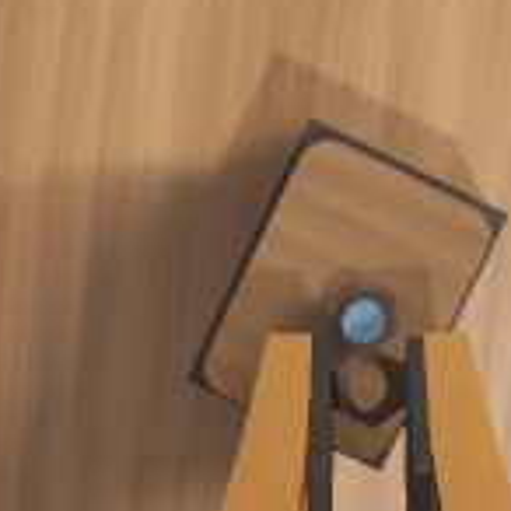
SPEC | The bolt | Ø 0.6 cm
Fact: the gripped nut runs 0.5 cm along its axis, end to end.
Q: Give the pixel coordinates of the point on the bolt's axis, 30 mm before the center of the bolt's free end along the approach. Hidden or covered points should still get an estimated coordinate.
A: (363, 361)
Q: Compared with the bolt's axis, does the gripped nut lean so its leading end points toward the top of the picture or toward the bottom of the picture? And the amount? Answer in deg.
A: Down, 8 degrees
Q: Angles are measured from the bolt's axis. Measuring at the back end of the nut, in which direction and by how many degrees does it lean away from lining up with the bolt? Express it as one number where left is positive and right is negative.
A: -16°
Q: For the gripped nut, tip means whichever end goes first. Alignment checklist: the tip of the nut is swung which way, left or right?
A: left
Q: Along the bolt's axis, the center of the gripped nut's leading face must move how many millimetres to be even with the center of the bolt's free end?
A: Hard to tell from nearly end-on: roughly 0 to 17 mm. A side view would help.
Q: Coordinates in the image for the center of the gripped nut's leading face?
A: (362, 385)
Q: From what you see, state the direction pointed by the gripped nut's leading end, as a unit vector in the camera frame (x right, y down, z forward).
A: [-0.29, 0.00, 0.96]
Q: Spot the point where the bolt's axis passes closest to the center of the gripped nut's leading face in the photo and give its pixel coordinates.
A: (362, 325)
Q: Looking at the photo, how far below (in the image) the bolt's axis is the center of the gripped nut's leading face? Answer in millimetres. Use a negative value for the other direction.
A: 8
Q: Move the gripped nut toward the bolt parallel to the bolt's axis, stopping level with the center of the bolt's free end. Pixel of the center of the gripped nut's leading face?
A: (362, 383)
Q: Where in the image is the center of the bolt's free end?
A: (362, 323)
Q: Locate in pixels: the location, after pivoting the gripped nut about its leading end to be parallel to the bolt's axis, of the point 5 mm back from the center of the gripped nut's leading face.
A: (362, 392)
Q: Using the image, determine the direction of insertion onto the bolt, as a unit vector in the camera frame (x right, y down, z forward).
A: [-0.01, -0.14, 0.99]
